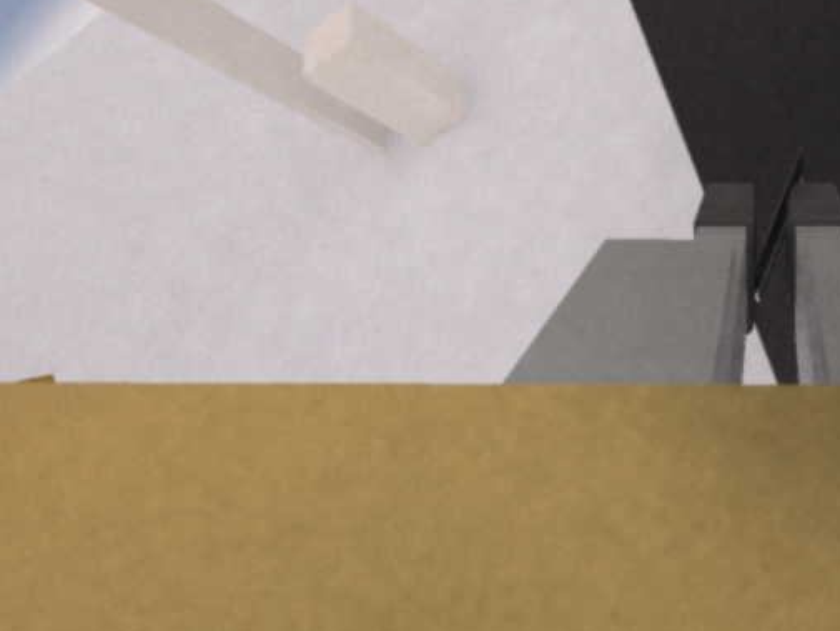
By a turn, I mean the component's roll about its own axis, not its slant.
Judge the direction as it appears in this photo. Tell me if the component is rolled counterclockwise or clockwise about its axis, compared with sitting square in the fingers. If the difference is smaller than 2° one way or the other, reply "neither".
Clockwise
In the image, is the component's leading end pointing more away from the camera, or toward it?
Away
